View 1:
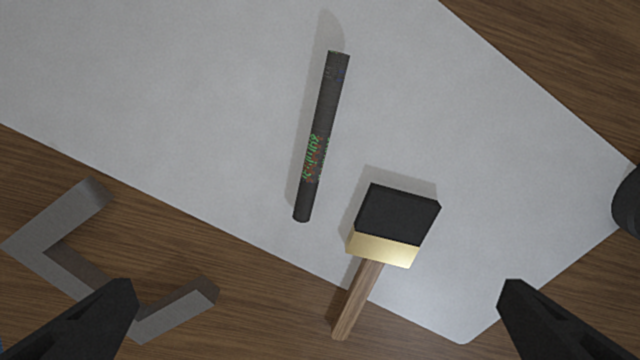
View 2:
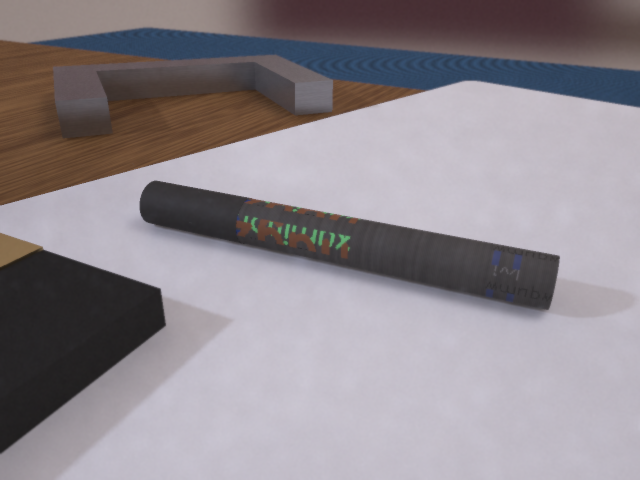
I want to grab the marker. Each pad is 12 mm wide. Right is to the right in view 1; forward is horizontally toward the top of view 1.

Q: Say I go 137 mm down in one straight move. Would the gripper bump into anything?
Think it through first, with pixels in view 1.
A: Path of the gripper's tip: (318, 292) to (318, 137)
Height above the table: 174 mm to 37 mm
Nothing is in the way.
Answer: No.
